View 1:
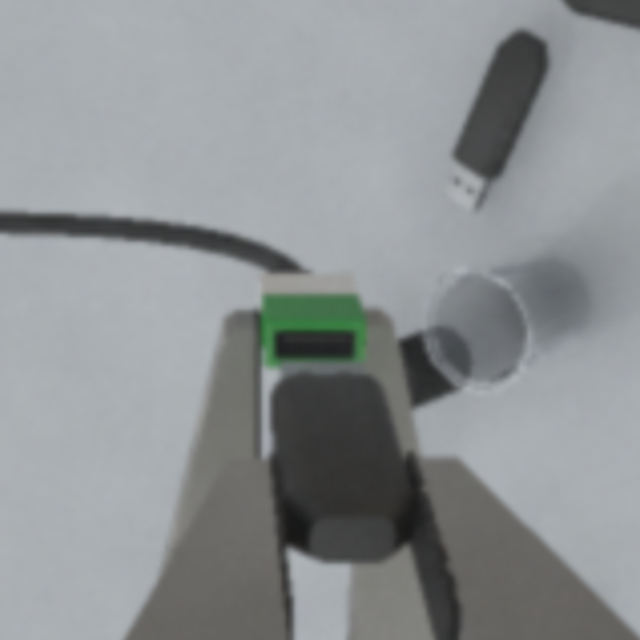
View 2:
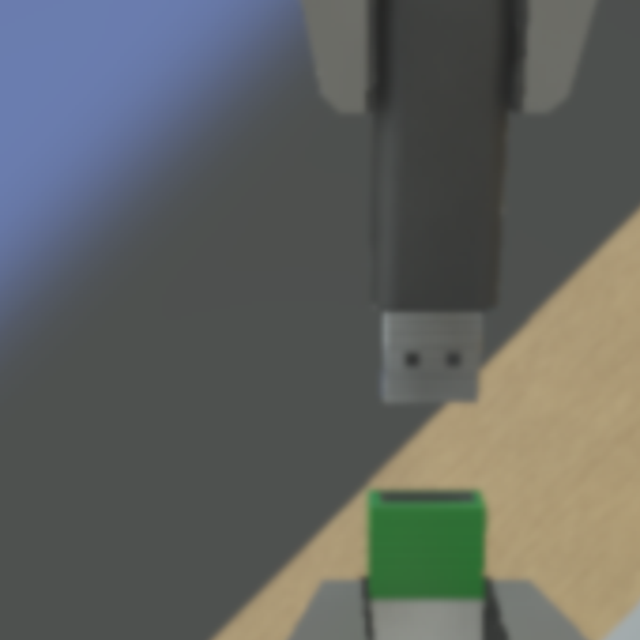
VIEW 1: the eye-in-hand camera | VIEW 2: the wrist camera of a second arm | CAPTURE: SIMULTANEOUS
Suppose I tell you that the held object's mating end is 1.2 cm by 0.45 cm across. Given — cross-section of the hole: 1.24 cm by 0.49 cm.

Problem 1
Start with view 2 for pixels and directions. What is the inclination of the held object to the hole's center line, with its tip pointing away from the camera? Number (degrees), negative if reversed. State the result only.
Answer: 0
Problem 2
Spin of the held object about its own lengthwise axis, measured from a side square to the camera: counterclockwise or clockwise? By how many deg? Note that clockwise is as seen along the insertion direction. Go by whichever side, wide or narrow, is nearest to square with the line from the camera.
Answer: 5° counterclockwise
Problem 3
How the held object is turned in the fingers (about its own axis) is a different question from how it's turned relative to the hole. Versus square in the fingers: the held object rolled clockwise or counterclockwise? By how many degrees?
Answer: 0°
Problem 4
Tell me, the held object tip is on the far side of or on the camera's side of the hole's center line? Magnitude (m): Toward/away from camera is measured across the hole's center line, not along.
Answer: 0.0000 m
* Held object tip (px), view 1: (321, 375)
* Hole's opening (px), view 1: (315, 345)
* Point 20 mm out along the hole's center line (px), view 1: (324, 393)
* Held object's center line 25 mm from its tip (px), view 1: (334, 443)
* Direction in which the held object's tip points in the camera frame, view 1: [-0.01, -0.45, 0.89]
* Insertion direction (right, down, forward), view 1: [-0.01, -0.45, 0.89]
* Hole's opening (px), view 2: (426, 497)
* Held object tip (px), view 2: (430, 399)
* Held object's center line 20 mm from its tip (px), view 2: (435, 240)
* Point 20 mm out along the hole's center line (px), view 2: (431, 345)
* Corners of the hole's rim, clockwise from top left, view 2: (378, 491), (472, 491), (476, 502), (380, 502)
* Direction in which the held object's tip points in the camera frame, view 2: [0.00, 0.92, 0.38]
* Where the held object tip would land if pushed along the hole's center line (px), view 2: (426, 497)
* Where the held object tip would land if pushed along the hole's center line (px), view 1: (315, 345)
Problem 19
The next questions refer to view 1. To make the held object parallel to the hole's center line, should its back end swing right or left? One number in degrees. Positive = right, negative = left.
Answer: 0
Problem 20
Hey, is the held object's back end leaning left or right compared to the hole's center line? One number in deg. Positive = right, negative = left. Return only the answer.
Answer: 0
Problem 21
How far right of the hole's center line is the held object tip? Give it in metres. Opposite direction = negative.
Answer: 0.0000
